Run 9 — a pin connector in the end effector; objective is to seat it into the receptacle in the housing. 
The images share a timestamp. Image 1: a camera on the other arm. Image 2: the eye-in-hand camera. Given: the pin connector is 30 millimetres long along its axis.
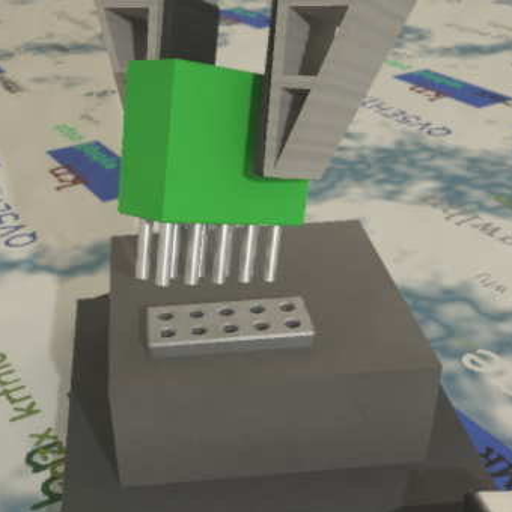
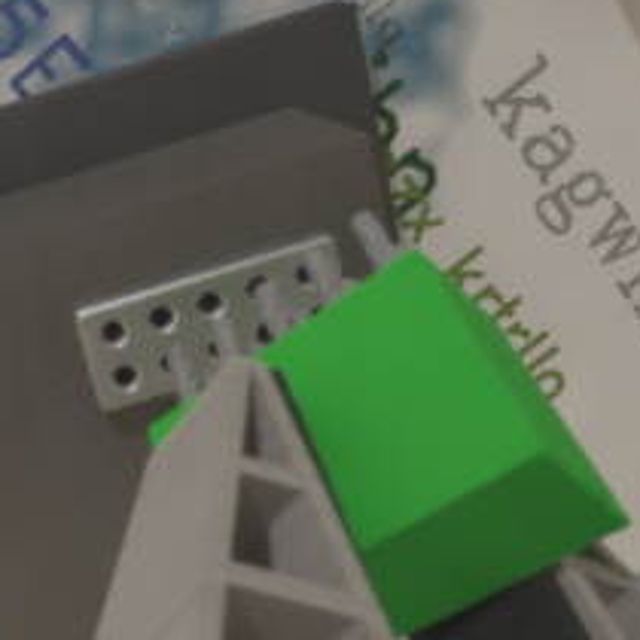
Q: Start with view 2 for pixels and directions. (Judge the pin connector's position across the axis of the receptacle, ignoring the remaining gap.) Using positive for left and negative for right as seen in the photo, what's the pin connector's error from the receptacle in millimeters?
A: -1.9 mm
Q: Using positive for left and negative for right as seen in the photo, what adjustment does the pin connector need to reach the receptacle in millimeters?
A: +1.9 mm
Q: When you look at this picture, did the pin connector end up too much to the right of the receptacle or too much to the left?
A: right
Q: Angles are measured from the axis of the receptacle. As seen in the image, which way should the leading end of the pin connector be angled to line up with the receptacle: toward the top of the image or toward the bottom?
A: bottom
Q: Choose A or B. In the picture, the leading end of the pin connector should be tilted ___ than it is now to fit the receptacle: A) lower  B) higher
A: A
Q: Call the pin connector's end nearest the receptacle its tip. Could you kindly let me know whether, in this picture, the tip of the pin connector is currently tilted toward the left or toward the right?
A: The tip is tilted toward the right.
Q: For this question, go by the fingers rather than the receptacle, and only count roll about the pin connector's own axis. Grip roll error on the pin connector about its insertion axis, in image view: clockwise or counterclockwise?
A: clockwise
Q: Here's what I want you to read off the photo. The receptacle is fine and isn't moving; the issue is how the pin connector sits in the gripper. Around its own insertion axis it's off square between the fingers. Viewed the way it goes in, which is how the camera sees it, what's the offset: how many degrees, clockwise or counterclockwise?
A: 19 degrees clockwise
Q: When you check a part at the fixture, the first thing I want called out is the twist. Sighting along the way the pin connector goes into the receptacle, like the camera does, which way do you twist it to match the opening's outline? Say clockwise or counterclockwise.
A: clockwise
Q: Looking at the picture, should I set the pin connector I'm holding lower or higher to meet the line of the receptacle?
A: lower
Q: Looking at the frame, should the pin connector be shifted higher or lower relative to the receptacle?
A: Lower
